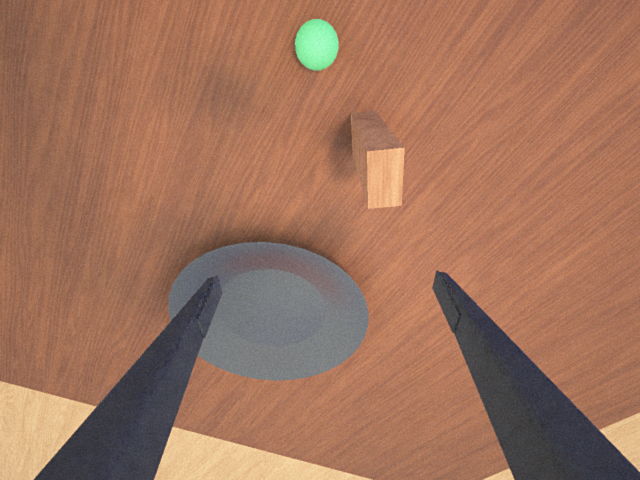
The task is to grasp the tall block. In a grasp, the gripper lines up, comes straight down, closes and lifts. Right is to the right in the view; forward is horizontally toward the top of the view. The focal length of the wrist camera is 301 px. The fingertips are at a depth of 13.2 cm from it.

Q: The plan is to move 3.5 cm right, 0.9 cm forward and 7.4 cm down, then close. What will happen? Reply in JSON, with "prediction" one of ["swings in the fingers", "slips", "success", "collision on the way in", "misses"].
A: {"prediction": "success"}
